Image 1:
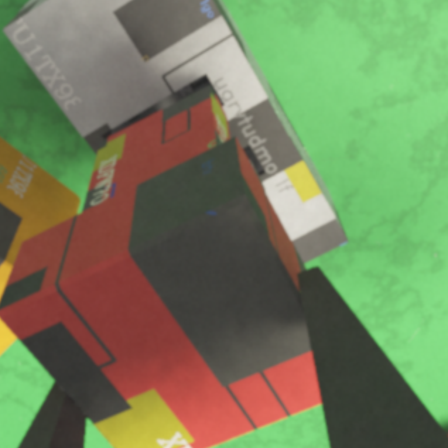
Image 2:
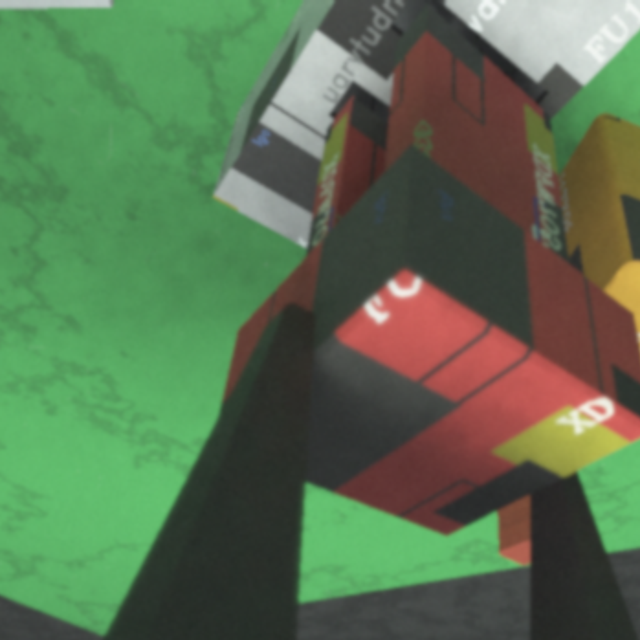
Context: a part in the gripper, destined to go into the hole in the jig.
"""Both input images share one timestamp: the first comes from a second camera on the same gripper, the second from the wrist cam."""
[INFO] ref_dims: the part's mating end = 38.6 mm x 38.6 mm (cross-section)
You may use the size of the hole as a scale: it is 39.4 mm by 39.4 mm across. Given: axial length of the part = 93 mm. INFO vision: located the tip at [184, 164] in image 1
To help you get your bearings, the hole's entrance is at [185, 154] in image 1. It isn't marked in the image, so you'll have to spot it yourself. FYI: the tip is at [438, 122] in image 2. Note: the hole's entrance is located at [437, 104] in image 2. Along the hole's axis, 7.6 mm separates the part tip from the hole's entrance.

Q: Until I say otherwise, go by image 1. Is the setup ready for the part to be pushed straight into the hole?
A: Not yet. Twist the part 3° anticlockwise, as seen from its back end. Then guide it straight in.
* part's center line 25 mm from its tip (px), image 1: [184, 201]
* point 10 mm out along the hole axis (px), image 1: [185, 167]
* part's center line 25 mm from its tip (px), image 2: [436, 187]
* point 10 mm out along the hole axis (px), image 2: [437, 127]
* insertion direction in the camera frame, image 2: [-0.01, -0.83, 0.56]
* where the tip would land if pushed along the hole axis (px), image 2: [438, 104]
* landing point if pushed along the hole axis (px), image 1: [184, 154]

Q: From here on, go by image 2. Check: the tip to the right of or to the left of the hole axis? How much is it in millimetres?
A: right, 0.3 mm
